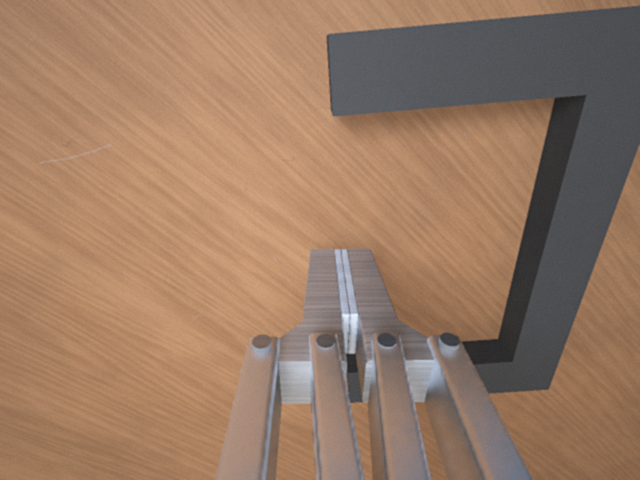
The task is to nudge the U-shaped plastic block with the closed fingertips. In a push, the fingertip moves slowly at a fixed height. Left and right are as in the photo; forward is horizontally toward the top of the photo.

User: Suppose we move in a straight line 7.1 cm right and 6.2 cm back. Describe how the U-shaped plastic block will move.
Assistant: It slides, and turns counterclockwise by about 10° (seen from above).

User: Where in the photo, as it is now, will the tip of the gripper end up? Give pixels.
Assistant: (487, 375)

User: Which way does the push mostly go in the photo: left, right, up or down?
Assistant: right

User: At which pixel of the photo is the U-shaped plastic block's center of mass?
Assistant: (497, 249)

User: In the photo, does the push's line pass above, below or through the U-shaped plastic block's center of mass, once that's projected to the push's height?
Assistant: Below it

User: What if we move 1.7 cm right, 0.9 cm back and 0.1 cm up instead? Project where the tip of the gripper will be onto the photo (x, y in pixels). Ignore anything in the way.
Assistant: (382, 285)

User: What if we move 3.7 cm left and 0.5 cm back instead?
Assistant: (241, 277)
